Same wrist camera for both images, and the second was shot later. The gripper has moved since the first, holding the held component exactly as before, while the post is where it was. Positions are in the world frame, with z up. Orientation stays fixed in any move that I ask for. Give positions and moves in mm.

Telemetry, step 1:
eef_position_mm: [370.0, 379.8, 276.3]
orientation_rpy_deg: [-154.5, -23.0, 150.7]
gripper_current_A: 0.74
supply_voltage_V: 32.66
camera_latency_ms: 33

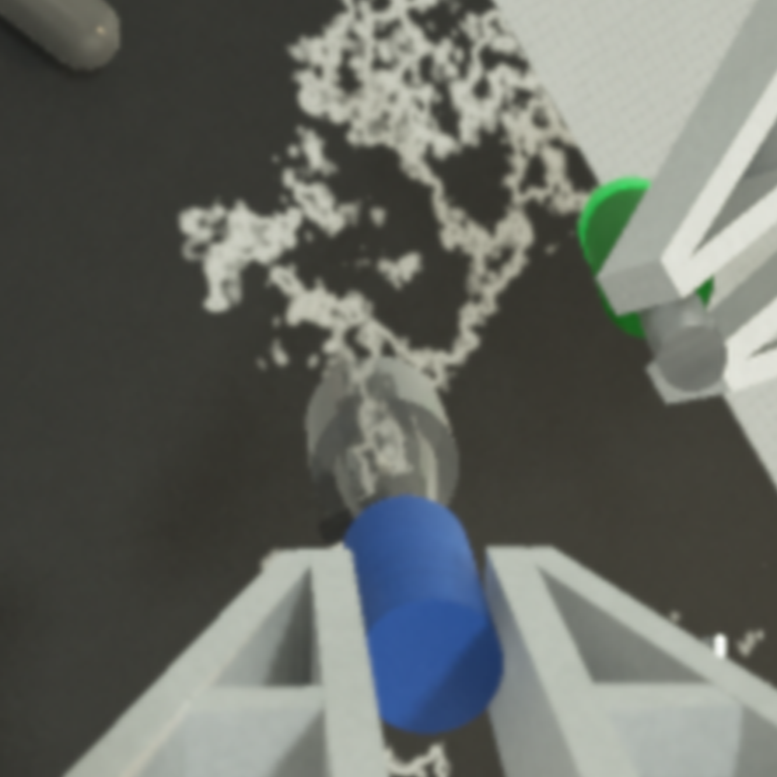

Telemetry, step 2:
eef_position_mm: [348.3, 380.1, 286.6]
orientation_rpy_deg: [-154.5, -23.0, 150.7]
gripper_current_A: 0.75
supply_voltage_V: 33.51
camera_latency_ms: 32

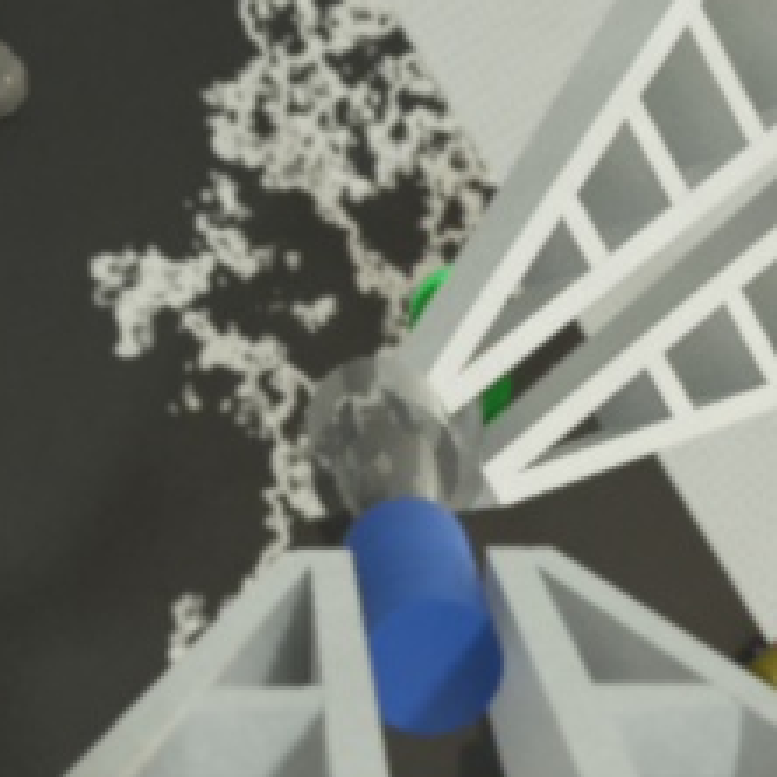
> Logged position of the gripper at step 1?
[370.0, 379.8, 276.3]
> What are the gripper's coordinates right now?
[348.3, 380.1, 286.6]
